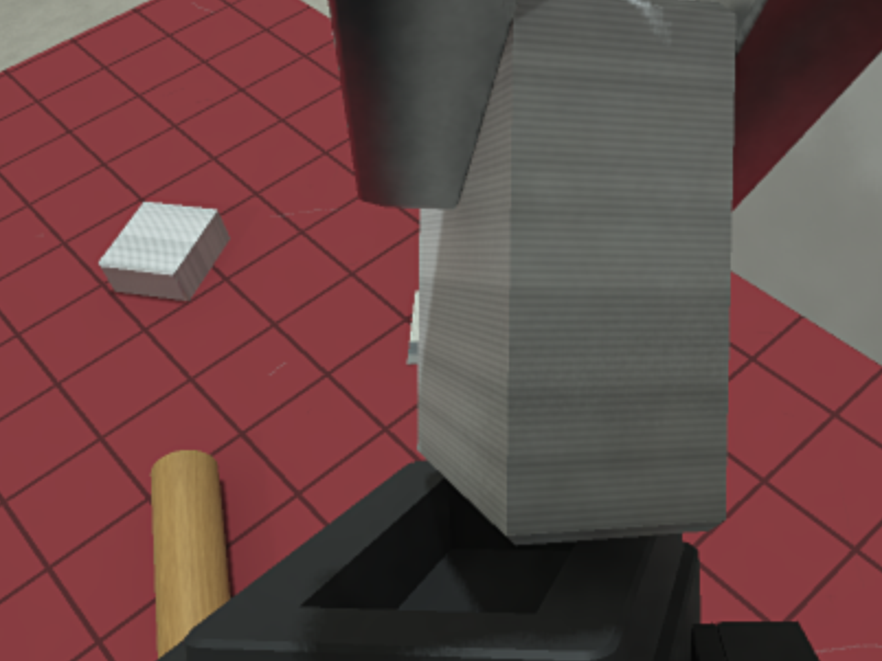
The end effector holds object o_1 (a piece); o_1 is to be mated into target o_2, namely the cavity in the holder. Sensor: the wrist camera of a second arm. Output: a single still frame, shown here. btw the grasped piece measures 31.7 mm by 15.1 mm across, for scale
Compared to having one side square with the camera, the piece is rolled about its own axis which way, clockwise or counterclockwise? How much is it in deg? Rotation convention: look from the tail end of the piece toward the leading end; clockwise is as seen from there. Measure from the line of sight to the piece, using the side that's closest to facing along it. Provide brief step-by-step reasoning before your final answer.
Across its leading end, its midline runs from (464, 496) to (629, 486)
Square to the camera, that would run from (463, 490) to (634, 492)
So it's rolled about 17° counterclockwise
Answer: 17 degrees counterclockwise

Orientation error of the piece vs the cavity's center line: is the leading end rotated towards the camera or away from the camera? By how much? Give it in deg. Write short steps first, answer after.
If it were straight, the piece would be seen about 74° from end-on
It's seen about 78° from end-on
Its tail end leans 78 - 74 = 4° away from the camera, so its leading end points towards the camera
Answer: 4 degrees towards

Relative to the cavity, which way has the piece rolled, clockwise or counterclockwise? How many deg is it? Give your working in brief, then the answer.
Across its leading end, its midline runs from (464, 496) to (629, 486)
Matched to the cavity, that would run from (466, 487) to (634, 495)
So it's rolled about 29° counterclockwise
Answer: 29 degrees counterclockwise

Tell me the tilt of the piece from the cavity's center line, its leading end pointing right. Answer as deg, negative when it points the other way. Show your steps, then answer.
Leading end at (549, 491)
30 mm back along its center line: (554, 105)
If it were straight, that would be at (531, 102)
The difference has a component of 23.8 px right
At about 13.11 px/mm, that's 23.8 / 13.11 = 1.8 mm
Its tail end leans asin(1.8 / 30) = 3° that way, so its leading end points left
Answer: -3
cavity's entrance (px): (482, 530)
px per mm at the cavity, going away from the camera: 3.9
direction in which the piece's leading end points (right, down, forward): [-0.02, 1.00, 0.04]
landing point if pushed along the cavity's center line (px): (550, 527)
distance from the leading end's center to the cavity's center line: 5.3 mm
